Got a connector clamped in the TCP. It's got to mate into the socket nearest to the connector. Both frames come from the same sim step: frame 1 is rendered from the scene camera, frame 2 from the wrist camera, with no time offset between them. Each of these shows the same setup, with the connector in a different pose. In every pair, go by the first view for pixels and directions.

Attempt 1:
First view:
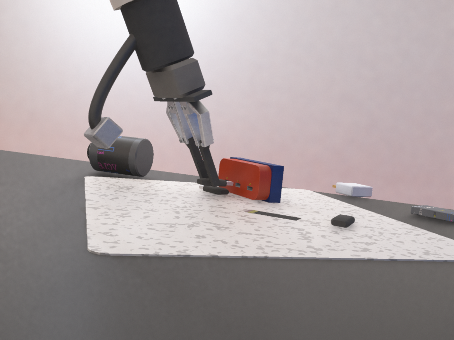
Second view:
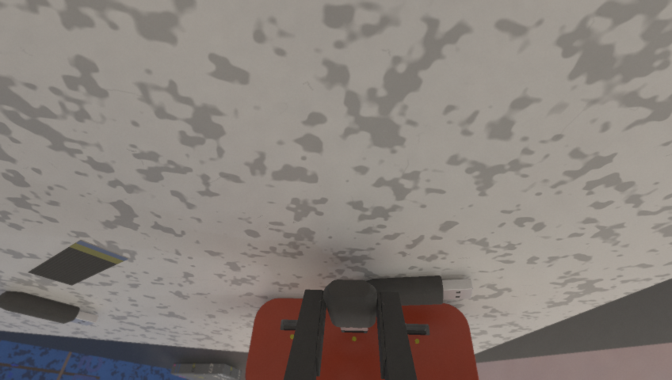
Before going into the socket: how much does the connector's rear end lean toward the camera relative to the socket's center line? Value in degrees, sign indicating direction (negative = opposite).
3
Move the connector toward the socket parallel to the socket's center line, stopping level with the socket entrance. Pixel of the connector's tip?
(238, 183)
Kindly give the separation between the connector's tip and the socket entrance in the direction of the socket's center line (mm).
11

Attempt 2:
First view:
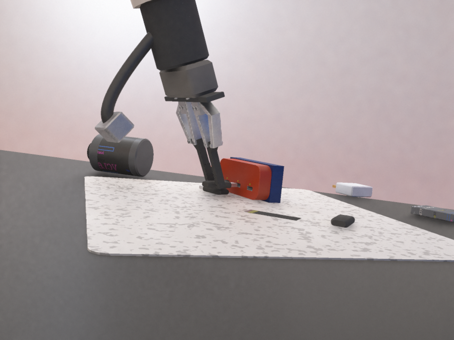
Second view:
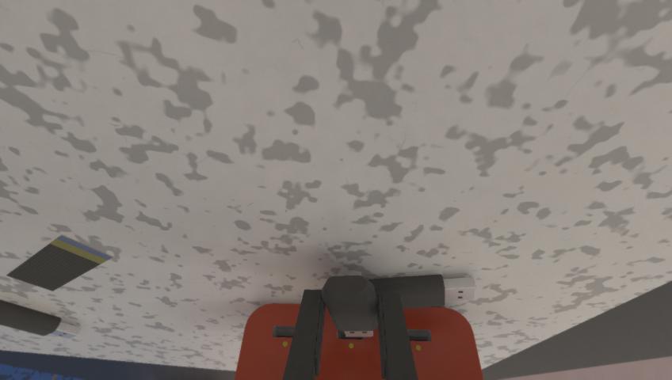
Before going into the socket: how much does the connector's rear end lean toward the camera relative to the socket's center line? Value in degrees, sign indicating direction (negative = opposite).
7
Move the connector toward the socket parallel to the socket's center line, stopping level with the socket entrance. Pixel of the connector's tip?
(236, 184)
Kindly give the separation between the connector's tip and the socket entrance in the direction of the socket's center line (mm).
3

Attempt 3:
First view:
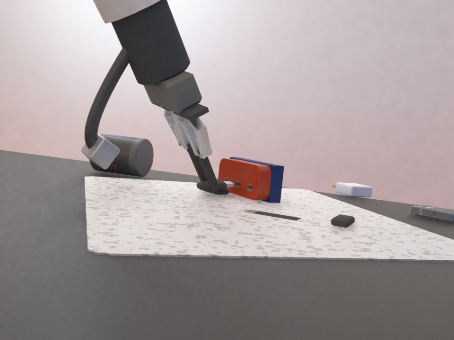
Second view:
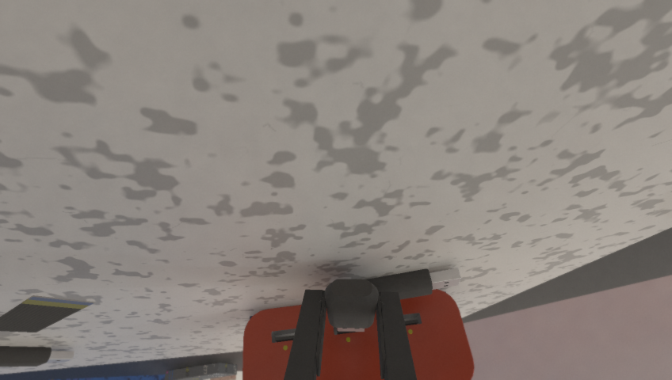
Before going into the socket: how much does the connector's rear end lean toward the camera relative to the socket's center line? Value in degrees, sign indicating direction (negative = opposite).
-1
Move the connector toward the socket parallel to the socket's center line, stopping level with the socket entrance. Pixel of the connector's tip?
(237, 184)
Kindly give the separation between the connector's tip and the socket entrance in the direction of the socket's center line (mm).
9

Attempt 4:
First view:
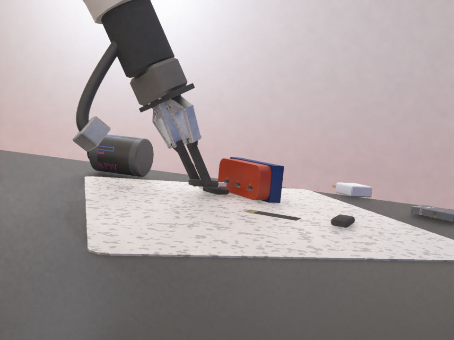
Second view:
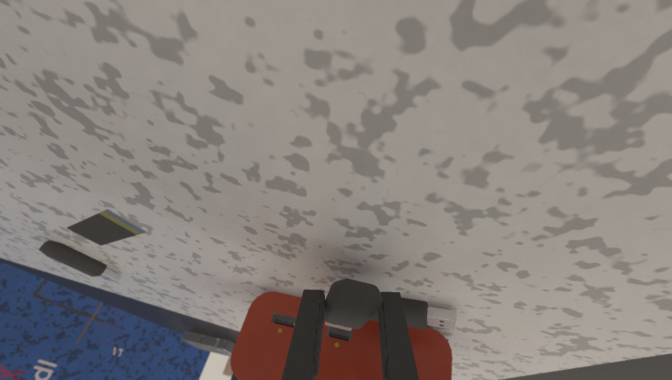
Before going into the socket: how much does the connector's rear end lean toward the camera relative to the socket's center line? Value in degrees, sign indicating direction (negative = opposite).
-10
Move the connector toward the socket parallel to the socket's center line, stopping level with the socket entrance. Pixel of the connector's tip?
(237, 184)
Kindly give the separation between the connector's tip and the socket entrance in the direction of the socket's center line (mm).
19

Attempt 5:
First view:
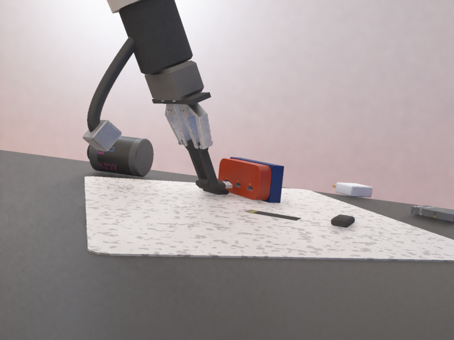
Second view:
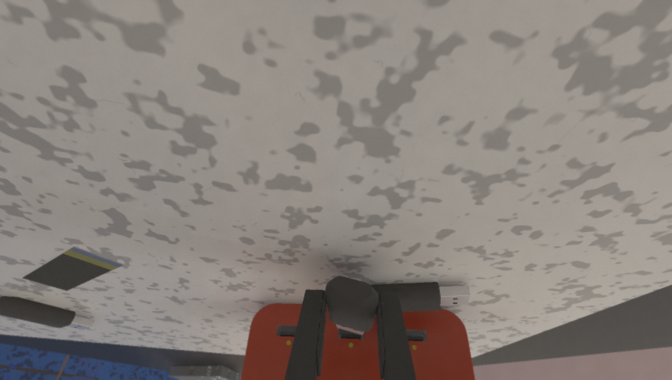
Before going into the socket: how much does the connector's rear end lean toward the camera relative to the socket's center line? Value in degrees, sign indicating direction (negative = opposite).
0
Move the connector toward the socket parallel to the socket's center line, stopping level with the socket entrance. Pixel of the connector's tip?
(237, 185)
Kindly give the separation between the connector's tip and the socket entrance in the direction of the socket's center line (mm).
11
